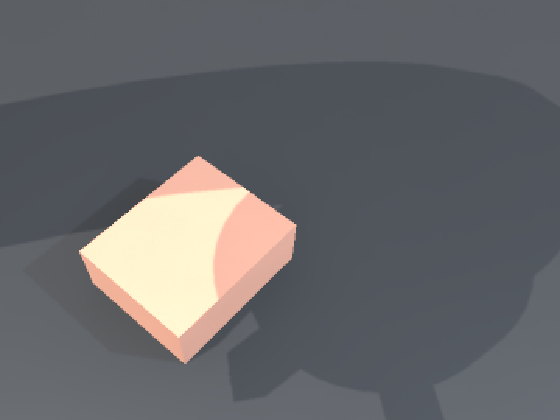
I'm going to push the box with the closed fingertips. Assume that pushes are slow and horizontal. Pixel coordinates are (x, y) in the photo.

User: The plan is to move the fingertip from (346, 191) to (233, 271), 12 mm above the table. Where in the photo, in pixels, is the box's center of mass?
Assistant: (191, 254)

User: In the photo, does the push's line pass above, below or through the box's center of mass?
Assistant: Below it

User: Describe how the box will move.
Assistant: It slides, and turns clockwise by about 30° (seen from above).
